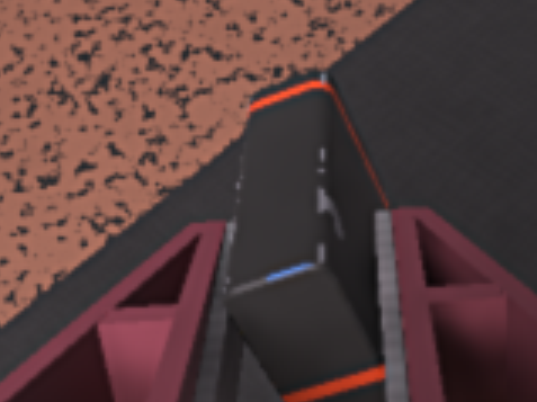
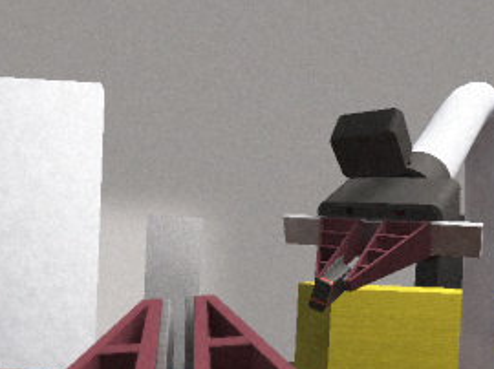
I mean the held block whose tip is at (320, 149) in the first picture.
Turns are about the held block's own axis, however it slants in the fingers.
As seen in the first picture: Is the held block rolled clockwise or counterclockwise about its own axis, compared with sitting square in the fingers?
Counterclockwise
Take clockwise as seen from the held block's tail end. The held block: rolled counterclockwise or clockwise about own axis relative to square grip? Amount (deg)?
Counterclockwise, 18.1°
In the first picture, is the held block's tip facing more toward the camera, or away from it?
Away
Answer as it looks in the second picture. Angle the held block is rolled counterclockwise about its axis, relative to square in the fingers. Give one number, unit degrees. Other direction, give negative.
-18.1
